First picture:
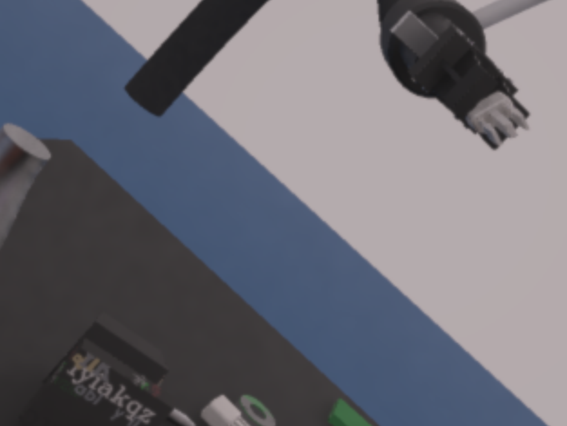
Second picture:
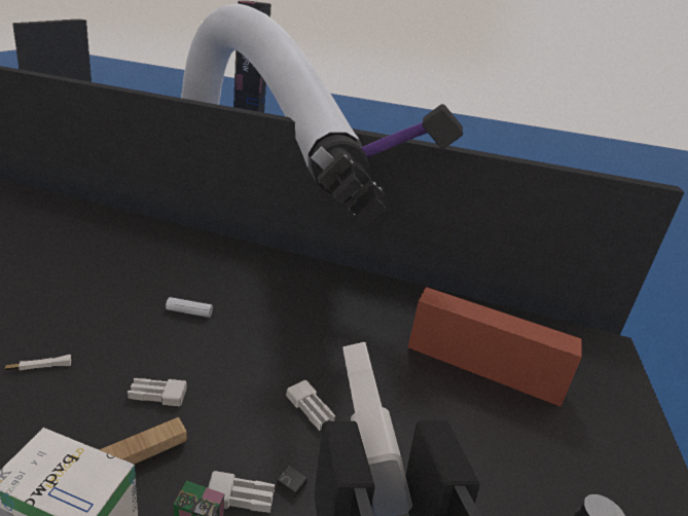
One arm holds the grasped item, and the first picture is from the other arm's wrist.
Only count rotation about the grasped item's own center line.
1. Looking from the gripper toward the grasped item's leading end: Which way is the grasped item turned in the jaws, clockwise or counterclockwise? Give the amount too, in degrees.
Counterclockwise, 19°
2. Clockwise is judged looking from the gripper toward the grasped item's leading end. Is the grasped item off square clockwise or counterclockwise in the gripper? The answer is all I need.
Counterclockwise
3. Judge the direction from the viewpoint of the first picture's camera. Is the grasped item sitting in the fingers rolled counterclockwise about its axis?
No
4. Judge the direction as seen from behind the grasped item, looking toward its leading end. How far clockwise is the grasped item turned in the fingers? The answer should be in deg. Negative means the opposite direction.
-19
